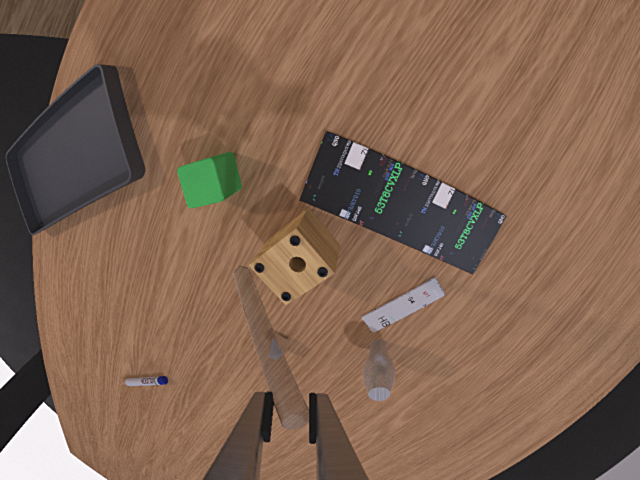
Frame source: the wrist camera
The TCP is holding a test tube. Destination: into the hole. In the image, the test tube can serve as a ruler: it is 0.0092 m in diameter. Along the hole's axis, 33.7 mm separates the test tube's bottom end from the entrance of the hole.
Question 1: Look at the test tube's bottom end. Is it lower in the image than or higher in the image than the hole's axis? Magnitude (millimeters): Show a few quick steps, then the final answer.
Tip at (239, 267), hole at (297, 264)
Gap along the axis ≈ 33.7 mm
Pushed straight in, it lands at (258, 243)
Its miss has a component of 18.9 px up in the image
Scale that way ≈ 1.43 px/mm
Offset = 18.9 / 1.43 = 13.2 mm
So: 13.2 mm higher

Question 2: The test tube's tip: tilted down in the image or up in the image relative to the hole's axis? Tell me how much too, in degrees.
2 degrees up

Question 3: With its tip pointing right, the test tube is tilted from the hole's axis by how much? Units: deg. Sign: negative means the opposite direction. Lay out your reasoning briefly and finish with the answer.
Tip at (239, 267)
50 mm back along its center line: (258, 322)
If it were straight, that would be at (198, 320)
The difference has a component of 54.1 px right
At about 2.22 px/mm, that's 54.1 / 2.22 = 24.4 mm
Its tail end leans asin(24.4 / 50) = 29° that way, so its tip points left
So: -29

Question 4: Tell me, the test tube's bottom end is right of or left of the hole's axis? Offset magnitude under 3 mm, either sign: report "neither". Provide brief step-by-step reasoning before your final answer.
Tip at (239, 267), hole at (297, 264)
Gap along the axis ≈ 33.7 mm
Pushed straight in, it lands at (258, 243)
Its miss has a component of 37.8 px left
Scale that way ≈ 1.51 px/mm
Offset = 37.8 / 1.51 = 25.0 mm
So: Left

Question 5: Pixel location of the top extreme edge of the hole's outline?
(297, 256)

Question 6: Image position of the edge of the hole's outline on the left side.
(288, 264)

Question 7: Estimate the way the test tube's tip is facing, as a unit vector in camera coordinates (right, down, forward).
[-0.37, -0.37, 0.85]
